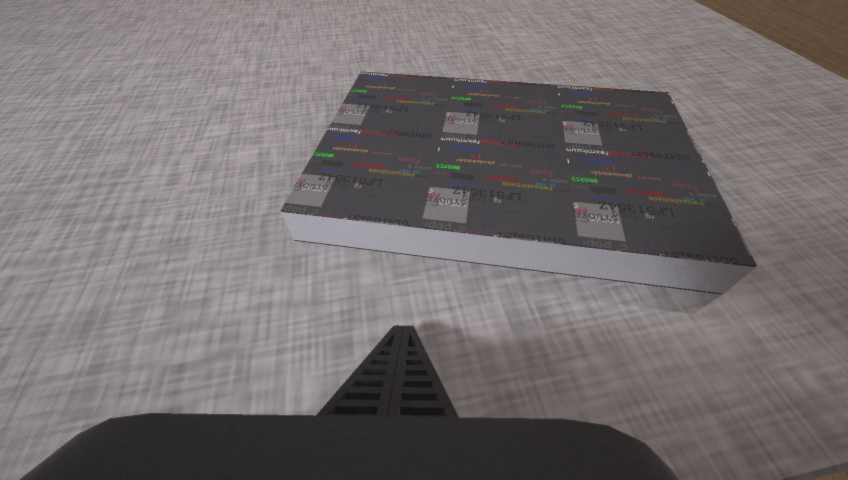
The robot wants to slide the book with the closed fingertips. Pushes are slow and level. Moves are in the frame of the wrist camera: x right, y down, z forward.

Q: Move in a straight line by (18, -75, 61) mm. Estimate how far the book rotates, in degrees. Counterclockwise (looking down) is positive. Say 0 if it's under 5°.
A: -18

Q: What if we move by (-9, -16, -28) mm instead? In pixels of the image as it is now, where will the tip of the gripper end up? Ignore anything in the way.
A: (368, 302)

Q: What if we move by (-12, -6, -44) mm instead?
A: (342, 353)

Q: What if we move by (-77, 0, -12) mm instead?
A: (172, 341)
